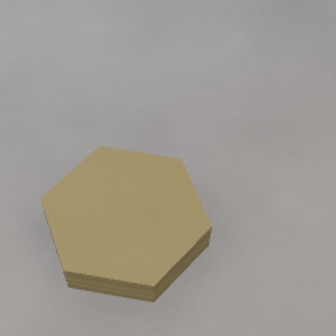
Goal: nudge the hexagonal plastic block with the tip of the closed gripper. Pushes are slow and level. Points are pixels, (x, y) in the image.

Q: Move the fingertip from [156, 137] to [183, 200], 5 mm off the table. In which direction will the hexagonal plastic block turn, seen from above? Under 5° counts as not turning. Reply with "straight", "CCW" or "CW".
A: CW
